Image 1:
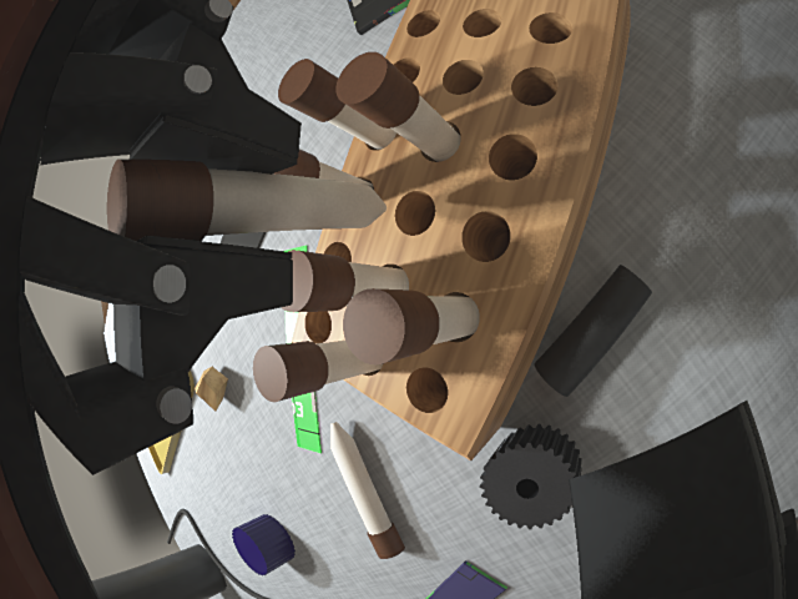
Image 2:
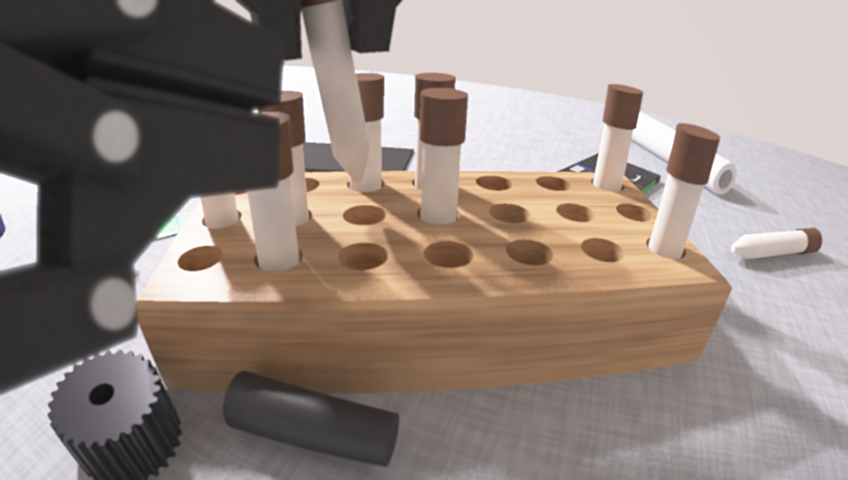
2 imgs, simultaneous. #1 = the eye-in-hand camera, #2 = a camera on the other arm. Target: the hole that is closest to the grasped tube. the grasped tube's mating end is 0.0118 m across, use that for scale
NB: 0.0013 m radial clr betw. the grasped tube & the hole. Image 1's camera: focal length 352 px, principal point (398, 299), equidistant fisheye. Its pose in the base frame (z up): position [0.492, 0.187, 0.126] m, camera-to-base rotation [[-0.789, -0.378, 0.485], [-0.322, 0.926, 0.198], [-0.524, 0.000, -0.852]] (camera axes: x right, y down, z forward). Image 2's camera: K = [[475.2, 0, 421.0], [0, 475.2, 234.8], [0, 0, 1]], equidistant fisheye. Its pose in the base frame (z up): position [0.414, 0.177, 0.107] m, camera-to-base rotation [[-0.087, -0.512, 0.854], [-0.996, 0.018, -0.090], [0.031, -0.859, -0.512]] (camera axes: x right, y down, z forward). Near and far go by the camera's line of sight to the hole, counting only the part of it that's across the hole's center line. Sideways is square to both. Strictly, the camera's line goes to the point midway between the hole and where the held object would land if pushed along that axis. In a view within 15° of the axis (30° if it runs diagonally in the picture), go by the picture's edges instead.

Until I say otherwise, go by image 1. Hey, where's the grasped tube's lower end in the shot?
(382, 207)
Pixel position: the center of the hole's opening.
(414, 212)
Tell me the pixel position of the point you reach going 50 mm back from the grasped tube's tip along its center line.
(233, 202)
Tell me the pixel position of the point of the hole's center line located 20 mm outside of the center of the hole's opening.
(377, 197)
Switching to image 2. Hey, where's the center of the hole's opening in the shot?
(364, 214)
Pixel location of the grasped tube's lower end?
(358, 180)
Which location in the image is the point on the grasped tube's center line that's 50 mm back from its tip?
(326, 29)
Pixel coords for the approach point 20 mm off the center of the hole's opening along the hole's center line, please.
(362, 157)
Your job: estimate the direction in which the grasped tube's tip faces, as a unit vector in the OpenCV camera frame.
[0.13, 0.81, 0.58]
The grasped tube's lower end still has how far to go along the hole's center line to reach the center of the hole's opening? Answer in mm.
10.2 mm
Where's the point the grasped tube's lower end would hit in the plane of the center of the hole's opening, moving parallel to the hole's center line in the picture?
(359, 208)
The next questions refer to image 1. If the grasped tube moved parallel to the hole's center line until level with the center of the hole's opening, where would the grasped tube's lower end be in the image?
(400, 214)
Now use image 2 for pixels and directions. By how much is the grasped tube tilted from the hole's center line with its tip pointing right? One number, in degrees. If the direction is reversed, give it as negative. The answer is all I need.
9.5
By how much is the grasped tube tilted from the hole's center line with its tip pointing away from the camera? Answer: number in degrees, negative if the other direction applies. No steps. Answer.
3.6
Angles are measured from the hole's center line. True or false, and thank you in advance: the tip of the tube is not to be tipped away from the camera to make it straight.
True
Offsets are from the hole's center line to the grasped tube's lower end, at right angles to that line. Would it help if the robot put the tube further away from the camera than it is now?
No
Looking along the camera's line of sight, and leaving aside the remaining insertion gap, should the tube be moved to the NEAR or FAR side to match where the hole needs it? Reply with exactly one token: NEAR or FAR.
NEAR
